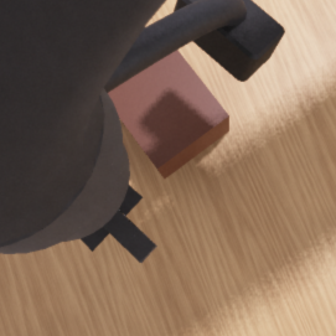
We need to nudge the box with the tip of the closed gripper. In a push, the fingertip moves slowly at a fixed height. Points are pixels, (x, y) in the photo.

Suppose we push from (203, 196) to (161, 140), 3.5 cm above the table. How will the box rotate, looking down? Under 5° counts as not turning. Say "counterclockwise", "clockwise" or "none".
clockwise
